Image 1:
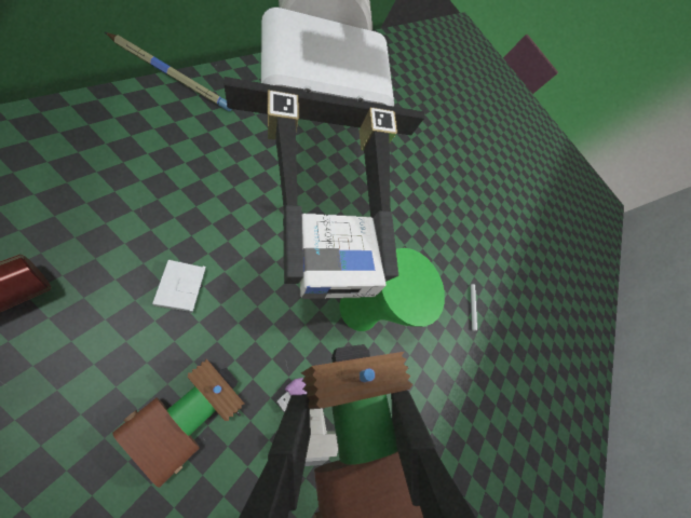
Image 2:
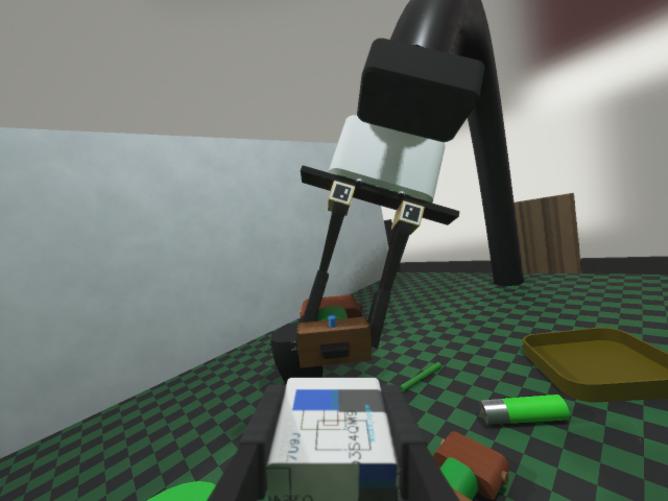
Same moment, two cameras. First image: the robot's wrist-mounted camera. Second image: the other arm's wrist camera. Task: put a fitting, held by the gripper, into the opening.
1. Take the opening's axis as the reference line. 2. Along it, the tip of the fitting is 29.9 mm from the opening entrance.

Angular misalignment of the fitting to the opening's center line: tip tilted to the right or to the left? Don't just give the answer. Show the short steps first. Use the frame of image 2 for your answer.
Tip at [335, 354]
50 mm back along its center line: [331, 317]
If it were straight, that would be at [335, 317]
The difference has a component of 4.0 px to the left
At about 1.28 px/mm, that's 4.0 / 1.28 = 3.1 mm
Its back end leans asin(3.1 / 50) = 4° that way, so its tip points to the right
Final answer: Right
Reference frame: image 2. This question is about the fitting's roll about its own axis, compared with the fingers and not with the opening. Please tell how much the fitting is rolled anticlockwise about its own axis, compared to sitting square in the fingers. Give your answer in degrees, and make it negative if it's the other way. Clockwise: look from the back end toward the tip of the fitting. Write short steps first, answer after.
Across its tip, its midline runs from [323, 355] to [347, 353]
Square in the fingers, that would run from [324, 351] to [347, 356]
So it's rolled about 20° clockwise
Final answer: -20
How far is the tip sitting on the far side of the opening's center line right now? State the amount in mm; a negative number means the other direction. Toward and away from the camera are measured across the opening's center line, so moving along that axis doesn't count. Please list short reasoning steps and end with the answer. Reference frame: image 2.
Image 2: tip at [335, 354], opening at [333, 391]
Image 1: tip at [349, 347], opening at [344, 291]
Let g be the gap along the axis, d the offset away from image 2's camera, and s the offset to the right in image 2
s ≈ 1.6 mm
In image 2 it looks 19.9 mm out along the axis: 0.63 g - 0.78 d + 0.01 s = 19.9
In image 1 it looks 27.6 mm out along the axis: 0.94 g + 0.32 d - 0.1 s = 27.6
Solving: g = 30.0 mm, d = -1.3 mm
Final answer: -1.3
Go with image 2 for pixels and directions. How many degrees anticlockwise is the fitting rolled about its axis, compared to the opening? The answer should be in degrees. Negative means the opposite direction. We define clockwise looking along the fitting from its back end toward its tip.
-4
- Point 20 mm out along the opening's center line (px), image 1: [348, 327]
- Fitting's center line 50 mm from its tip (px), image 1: [371, 467]
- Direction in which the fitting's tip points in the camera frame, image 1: [-0.18, -0.89, 0.41]
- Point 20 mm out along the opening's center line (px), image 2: [333, 366]
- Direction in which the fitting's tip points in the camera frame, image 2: [0.06, 0.21, -0.97]
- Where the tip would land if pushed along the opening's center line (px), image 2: [336, 388]
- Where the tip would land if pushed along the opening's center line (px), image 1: [342, 290]
